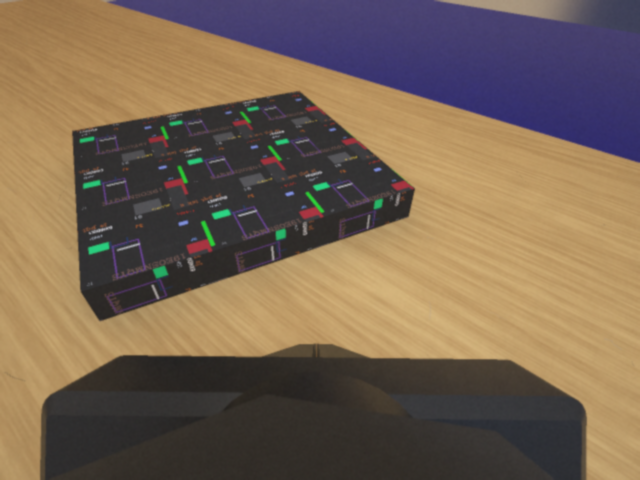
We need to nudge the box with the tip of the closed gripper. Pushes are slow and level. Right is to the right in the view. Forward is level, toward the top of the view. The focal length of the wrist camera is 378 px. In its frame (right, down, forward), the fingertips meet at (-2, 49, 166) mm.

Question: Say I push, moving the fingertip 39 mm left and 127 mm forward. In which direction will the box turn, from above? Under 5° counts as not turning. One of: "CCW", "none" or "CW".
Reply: CCW
